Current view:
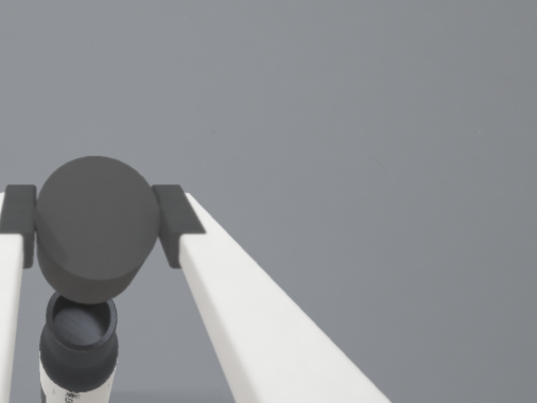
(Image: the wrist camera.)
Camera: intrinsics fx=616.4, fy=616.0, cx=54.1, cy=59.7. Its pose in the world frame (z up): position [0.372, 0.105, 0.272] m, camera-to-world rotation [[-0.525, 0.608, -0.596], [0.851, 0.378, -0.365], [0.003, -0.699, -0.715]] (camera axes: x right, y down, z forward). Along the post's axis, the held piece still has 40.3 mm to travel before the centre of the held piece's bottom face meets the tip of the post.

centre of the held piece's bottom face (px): [88, 248]
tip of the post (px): [81, 314]
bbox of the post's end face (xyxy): [47, 281, 115, 350]
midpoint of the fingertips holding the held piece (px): [93, 200]
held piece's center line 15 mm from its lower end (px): [92, 233]
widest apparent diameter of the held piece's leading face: 107 px
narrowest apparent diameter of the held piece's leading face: 102 px
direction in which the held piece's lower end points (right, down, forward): [-0.02, 0.50, 0.86]
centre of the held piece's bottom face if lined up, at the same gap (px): [87, 249]
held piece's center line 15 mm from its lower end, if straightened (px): [91, 217]
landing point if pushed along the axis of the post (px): [82, 314]
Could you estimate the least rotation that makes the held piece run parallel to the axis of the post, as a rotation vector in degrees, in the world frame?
[8, -12, 0]
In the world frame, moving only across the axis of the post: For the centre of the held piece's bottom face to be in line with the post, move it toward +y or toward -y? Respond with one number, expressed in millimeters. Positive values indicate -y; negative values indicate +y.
0.2
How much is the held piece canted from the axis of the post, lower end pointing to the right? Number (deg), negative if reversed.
-2
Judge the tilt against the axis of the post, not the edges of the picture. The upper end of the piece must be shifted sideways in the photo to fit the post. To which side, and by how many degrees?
Left, 2°
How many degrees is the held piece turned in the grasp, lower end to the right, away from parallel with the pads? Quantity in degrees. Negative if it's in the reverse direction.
-1
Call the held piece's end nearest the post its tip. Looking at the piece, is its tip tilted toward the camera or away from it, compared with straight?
away
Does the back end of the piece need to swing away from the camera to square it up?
Yes
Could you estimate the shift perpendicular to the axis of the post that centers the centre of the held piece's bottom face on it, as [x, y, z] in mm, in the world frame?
[0.2, -0.2, 0.0]
